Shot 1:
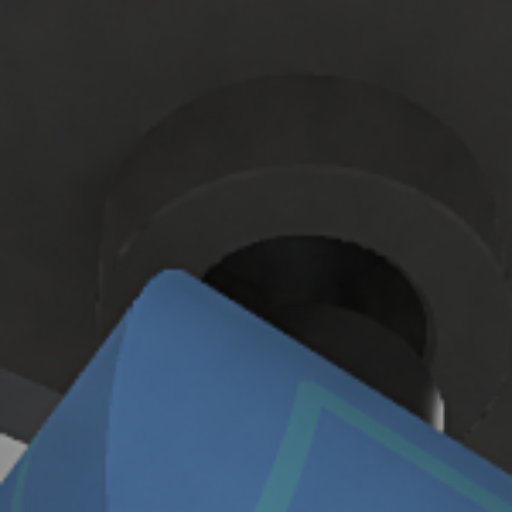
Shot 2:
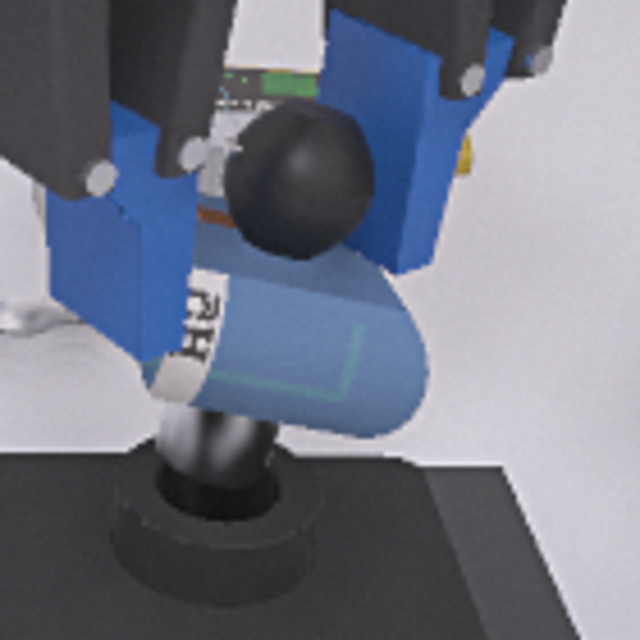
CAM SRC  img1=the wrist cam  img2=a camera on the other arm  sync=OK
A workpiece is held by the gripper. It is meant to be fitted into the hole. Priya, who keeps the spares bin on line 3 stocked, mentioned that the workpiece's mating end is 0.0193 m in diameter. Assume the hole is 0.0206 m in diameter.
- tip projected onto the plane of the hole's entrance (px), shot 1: (325, 351)
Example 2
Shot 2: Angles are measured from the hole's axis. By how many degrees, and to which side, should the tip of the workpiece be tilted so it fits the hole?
10° to the right
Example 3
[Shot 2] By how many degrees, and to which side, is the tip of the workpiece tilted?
10° to the left
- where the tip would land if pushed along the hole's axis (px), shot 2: (206, 482)
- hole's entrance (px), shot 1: (304, 339)
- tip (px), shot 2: (208, 460)
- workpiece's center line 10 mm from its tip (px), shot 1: (302, 487)
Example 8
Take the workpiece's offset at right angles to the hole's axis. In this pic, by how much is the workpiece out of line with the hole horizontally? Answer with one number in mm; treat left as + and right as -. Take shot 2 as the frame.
+2.2 mm
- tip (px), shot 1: (327, 391)
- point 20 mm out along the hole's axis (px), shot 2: (231, 382)
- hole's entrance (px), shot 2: (218, 483)
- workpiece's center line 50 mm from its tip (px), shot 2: (299, 178)
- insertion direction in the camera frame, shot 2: [-0.05, 0.81, 0.59]
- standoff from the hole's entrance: 4.5 mm
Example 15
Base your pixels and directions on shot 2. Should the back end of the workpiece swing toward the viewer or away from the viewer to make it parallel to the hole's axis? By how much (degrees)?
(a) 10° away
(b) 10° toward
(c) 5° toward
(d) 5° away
b
